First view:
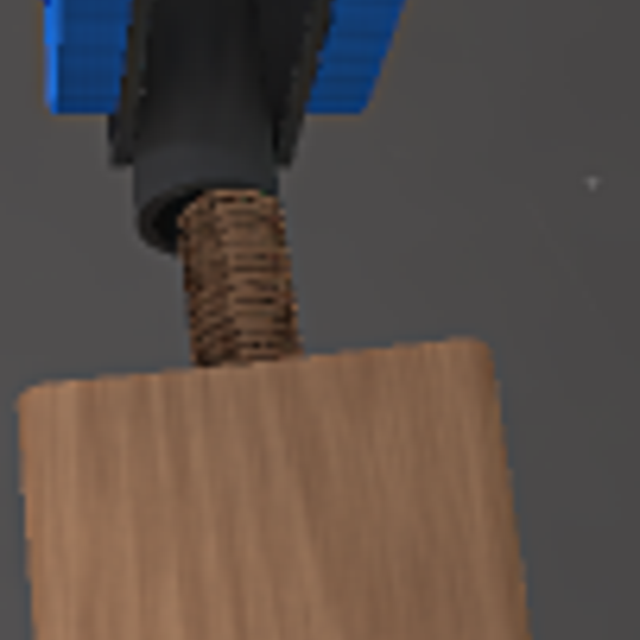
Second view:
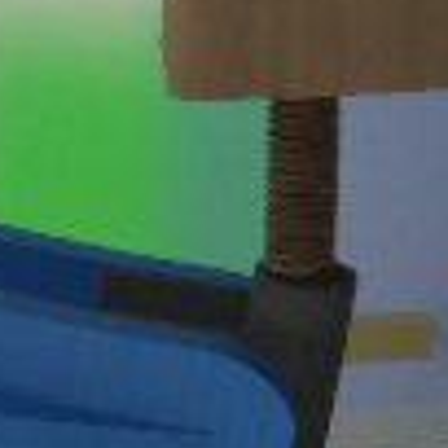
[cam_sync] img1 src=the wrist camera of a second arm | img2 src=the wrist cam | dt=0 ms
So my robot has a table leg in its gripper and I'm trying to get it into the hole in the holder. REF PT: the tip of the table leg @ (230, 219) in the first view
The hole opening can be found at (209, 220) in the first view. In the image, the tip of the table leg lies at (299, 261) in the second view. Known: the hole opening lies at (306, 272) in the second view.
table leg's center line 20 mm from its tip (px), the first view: (257, 450)
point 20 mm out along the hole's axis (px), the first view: (230, 464)
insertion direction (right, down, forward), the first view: [0.00, -0.82, 0.58]
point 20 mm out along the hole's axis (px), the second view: (333, 99)
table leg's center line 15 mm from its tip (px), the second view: (303, 133)
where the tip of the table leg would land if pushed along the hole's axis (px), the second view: (298, 266)
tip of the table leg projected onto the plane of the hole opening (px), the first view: (230, 213)
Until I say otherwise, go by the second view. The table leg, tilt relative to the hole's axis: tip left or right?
right
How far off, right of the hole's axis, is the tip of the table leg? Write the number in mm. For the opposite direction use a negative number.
-1.0
